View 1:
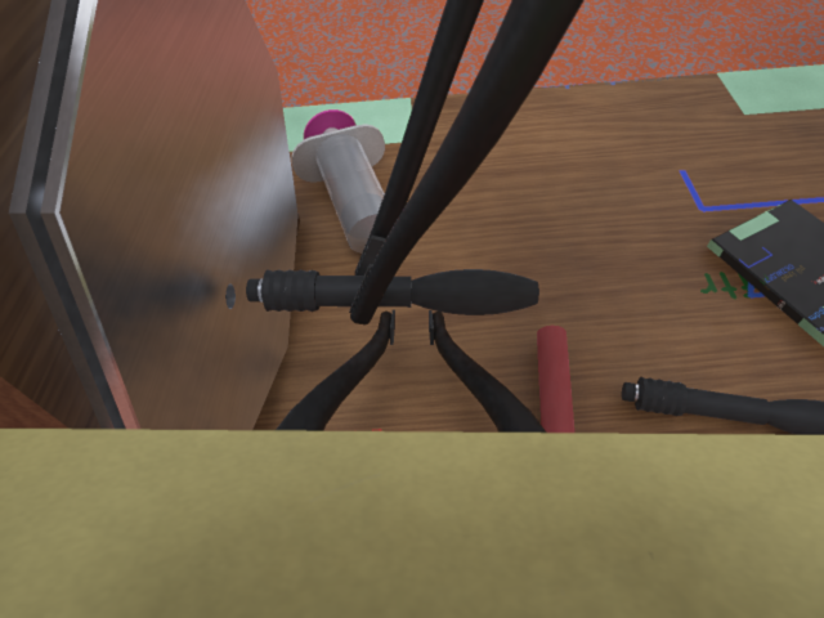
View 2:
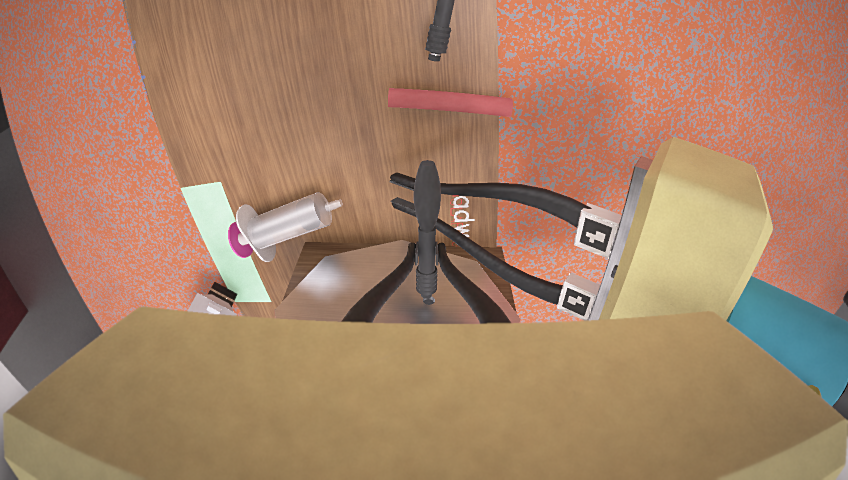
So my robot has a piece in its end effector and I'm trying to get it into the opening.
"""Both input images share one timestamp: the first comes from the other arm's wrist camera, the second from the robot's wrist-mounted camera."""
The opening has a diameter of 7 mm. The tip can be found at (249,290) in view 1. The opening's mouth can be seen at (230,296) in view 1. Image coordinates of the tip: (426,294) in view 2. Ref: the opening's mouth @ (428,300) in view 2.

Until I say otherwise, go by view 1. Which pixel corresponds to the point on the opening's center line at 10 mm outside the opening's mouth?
(266,296)

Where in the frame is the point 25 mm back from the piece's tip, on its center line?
(340,291)

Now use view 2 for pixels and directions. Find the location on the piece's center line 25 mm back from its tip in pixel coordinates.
(426,259)

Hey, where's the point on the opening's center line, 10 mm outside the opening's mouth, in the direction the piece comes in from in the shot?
(429,287)

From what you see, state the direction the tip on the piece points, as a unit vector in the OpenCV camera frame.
[-0.01, 0.81, 0.58]

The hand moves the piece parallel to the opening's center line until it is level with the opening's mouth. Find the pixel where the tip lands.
(426,301)

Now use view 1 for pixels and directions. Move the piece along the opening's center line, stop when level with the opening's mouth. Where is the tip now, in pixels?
(230,290)

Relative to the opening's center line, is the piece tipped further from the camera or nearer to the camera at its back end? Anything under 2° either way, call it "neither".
further

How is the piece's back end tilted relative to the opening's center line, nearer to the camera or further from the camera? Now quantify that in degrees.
2° further

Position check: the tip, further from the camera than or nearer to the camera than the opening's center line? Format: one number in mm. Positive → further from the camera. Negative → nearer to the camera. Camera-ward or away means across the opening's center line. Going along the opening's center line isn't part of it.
0.2

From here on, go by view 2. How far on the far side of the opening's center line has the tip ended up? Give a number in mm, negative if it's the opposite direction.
-0.9

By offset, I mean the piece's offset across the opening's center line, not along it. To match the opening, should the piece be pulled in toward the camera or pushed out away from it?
Pushed out
